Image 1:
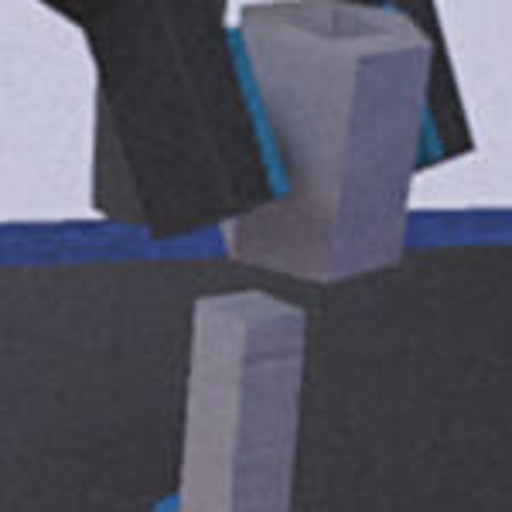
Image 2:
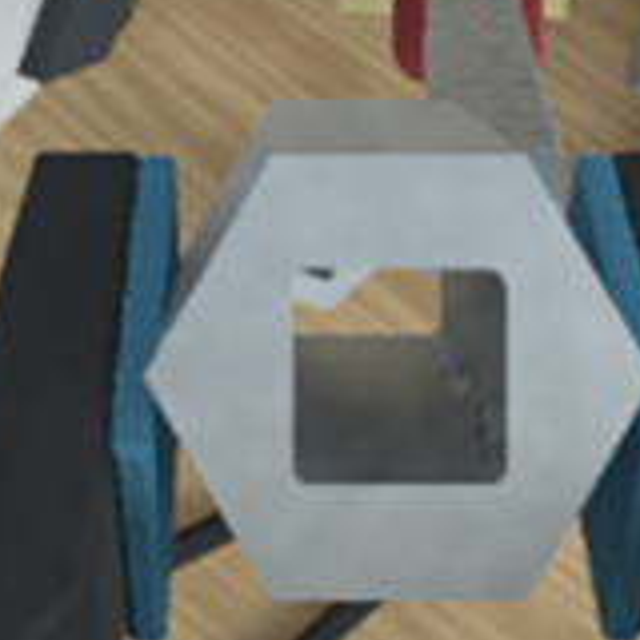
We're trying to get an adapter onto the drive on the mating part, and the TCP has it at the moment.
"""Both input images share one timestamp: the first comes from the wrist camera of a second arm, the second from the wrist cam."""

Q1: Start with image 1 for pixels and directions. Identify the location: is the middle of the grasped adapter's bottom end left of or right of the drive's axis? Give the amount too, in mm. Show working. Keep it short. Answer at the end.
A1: Leading end at [306, 239], drive at [251, 306]
Gap along the axis ≈ 6.9 mm
Pushed straight on, it lands at [301, 296]
Its miss has a component of 49.4 px right
Scale that way ≈ 8.44 px/mm
Offset = 49.4 / 8.44 = 5.9 mm
=> Right, 5.9 mm
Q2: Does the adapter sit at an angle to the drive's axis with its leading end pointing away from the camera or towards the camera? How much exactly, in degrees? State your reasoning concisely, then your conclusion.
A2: If it were straight, the adapter would be seen about 77° from end-on
It's seen about 66° from end-on
Its back end leans 77 - 66 = 11° towards the camera, so its leading end points away from the camera
=> Away, 11 degrees
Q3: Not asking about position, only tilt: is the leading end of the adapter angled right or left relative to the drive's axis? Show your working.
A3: Leading end at [306, 239]
20 mm back along its center line: [326, 82]
If it were straight, that would be at [320, 74]
The difference has a component of 6.5 px right
At about 8.48 px/mm, that's 6.5 / 8.48 = 0.8 mm
Its back end leans asin(0.8 / 20) = 2° that way, so its leading end points left
=> Left
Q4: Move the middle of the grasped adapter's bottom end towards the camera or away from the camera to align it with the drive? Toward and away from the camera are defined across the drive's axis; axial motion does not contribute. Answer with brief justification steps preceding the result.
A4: Image 1: leading end at [306, 239], drive at [251, 306]
Image 2: leading end at [363, 256], drive at [492, 215]
Let g be the gap along the axis, d the offset away from image 1's camera, and s the offset to the right in image 1
s ≈ 5.8 mm
In image 1 it looks 8.3 mm out along the axis: 0.96 g + 0.27 d = 8.3
In image 2 it looks -8.5 mm across the axis (right is positive): -0.77 d - 0.64 s = -8.5
Solving: g = 6.9 mm, d = 6.2 mm
=> Towards
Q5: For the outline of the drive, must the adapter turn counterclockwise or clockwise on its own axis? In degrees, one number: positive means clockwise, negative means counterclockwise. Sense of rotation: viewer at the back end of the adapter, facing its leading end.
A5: 1
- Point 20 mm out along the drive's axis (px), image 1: [265, 136]
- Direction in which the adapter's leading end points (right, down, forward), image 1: [-0.11, 0.96, 0.26]
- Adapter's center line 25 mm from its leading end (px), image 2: [395, 363]
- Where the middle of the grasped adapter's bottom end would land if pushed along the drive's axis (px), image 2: [367, 219]
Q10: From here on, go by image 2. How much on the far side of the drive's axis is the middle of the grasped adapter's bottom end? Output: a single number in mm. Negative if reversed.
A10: 0.5
